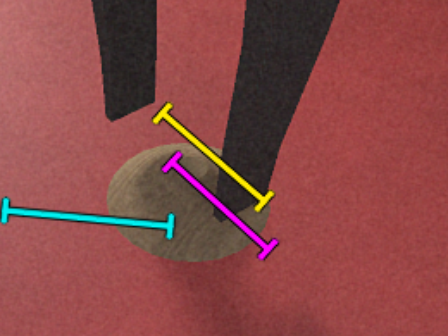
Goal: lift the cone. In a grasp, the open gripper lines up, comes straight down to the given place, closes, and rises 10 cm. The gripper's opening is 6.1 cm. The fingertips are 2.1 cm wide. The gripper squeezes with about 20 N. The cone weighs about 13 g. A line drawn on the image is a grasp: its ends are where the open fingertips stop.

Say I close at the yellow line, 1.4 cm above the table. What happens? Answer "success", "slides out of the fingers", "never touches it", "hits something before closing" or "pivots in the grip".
slides out of the fingers
